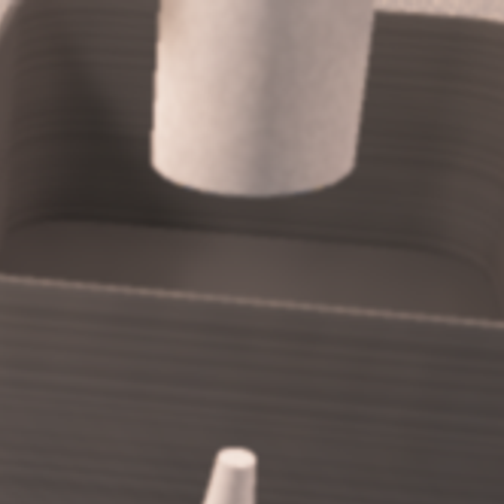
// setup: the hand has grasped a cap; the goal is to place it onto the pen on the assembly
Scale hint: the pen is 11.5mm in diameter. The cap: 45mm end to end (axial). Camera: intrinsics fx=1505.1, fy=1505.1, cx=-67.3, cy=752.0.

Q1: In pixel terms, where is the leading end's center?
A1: [251, 162]
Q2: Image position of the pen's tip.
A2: [237, 458]
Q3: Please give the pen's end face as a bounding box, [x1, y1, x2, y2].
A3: [218, 449, 255, 467]
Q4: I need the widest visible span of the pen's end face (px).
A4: 37 px
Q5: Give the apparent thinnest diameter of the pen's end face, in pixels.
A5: 17 px
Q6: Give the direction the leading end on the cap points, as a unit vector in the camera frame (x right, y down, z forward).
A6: [0.04, 0.77, 0.64]
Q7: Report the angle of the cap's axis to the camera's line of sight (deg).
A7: 71.5°
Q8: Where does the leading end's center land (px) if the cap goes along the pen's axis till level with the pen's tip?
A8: [207, 440]
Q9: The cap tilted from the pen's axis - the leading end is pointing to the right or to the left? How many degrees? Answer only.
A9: right, 3.7°
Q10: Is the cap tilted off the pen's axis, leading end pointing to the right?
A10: yes
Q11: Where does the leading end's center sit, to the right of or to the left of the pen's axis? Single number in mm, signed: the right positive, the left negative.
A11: -3
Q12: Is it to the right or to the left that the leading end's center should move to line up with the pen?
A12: right
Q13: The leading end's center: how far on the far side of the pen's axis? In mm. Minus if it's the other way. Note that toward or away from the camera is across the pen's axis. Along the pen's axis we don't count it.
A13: 3
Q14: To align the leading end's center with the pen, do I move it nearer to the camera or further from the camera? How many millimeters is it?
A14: nearer, 3 mm
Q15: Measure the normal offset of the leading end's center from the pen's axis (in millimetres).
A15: 4 mm
